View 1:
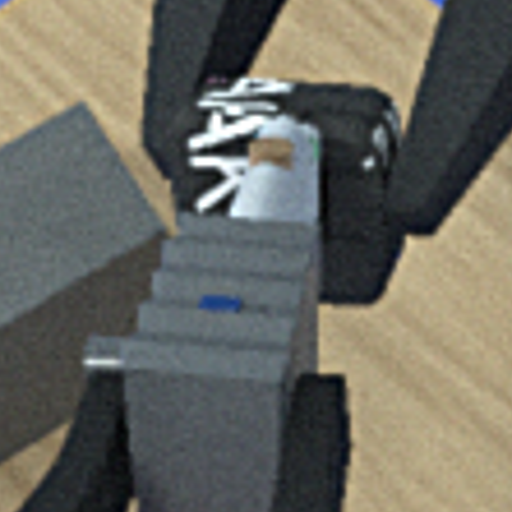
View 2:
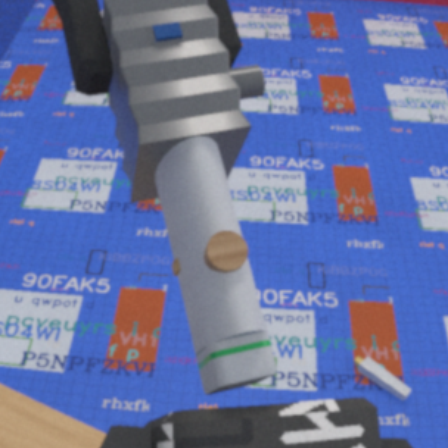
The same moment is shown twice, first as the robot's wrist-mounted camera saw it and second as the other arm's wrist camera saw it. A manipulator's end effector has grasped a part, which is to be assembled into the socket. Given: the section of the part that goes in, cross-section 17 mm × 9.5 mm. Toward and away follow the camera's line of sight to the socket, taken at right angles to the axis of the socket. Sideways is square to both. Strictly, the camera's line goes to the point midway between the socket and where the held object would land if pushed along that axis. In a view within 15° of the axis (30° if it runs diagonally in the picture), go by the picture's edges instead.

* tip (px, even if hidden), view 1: [289, 171]
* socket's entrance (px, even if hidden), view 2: [230, 411]
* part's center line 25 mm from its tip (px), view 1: [263, 255]
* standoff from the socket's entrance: 4 mm
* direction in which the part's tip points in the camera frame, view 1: [0.00, -0.53, 0.85]
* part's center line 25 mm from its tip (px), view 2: [204, 238]
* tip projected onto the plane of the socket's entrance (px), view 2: [241, 408]
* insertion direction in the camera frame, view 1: [0.16, -0.53, 0.83]
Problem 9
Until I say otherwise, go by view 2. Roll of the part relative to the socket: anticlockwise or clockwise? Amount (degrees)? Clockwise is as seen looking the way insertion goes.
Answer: 6 degrees clockwise
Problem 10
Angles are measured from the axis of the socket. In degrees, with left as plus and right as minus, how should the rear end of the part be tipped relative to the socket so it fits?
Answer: -9°
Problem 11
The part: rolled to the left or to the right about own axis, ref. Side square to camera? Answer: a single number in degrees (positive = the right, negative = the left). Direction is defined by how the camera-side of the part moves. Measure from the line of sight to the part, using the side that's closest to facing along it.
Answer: 12
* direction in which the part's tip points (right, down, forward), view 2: [0.19, 0.92, -0.34]
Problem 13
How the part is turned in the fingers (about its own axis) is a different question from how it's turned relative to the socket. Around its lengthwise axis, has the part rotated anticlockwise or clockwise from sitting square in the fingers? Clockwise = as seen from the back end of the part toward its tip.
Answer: clockwise
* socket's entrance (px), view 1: [297, 198]
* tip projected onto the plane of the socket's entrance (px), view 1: [296, 160]
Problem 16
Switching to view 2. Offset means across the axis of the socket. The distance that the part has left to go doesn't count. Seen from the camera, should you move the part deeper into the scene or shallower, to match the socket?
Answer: Deeper
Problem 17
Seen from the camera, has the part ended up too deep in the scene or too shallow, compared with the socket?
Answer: Too shallow
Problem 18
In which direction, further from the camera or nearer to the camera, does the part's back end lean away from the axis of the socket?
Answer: nearer
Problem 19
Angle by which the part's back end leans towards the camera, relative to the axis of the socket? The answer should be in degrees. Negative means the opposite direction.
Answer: 3
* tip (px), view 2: [239, 385]
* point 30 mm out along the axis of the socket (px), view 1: [236, 300]
